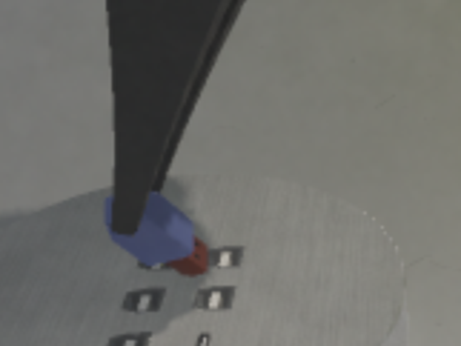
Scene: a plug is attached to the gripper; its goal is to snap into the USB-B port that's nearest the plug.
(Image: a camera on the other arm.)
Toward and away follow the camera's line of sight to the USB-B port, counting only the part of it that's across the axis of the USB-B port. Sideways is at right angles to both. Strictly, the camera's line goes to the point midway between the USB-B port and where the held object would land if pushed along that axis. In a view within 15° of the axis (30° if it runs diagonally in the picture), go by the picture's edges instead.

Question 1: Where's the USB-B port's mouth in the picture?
(214, 297)
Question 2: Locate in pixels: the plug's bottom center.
(195, 262)
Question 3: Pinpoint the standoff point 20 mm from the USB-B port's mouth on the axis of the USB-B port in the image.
(204, 235)
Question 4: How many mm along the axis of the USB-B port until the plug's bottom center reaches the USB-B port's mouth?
12 mm
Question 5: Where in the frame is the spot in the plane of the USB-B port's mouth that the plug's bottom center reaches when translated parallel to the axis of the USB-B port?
(201, 298)
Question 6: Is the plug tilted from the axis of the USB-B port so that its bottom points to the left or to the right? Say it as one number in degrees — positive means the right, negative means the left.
25
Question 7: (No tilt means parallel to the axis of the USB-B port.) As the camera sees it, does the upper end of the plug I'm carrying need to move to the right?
Yes
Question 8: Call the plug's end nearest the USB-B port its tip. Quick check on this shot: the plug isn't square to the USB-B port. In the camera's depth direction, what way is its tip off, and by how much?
Away from the camera, 24°
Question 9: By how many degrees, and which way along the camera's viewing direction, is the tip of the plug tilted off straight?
24° away from the camera
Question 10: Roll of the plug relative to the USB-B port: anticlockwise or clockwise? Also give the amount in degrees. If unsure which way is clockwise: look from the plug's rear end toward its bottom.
Hard to tell from this view: somewhere between 4 degrees clockwise and 34 degrees anticlockwise. I'd look again from closer, or from another side.
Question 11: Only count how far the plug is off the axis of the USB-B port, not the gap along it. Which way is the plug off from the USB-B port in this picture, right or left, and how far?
Left, 3 mm
